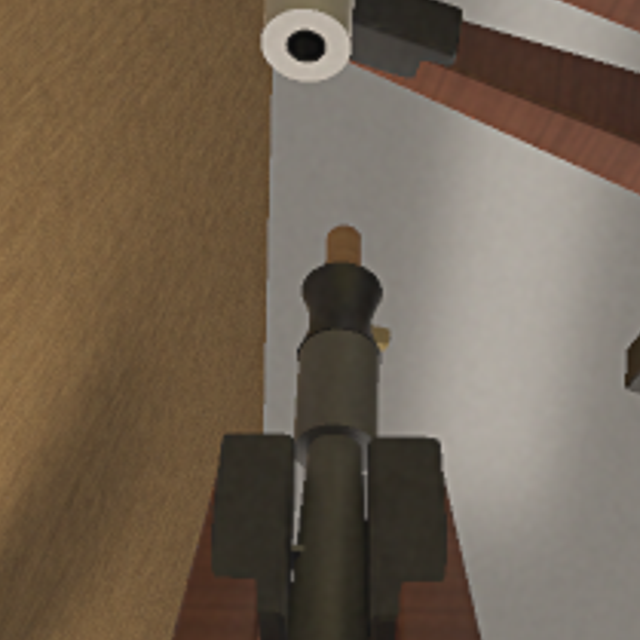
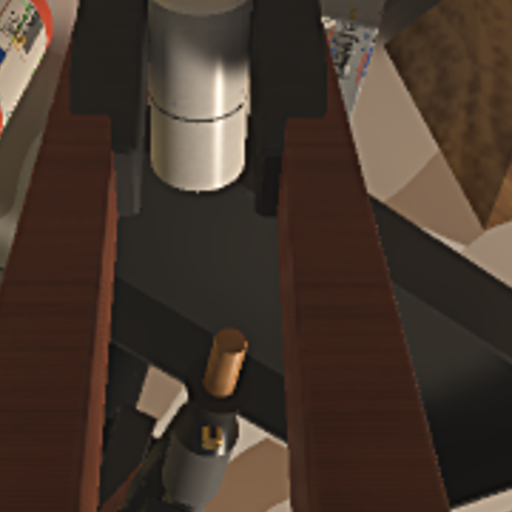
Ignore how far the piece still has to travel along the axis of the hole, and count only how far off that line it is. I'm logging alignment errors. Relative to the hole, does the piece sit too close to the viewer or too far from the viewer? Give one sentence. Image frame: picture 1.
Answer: It sits too far from the viewer.
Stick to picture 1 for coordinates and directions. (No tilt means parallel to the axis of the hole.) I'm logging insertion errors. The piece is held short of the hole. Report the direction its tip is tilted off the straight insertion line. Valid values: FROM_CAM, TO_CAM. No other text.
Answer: FROM_CAM
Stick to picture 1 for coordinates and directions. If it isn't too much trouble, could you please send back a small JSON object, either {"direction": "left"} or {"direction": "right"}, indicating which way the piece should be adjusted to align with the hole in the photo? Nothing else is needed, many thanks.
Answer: {"direction": "left"}
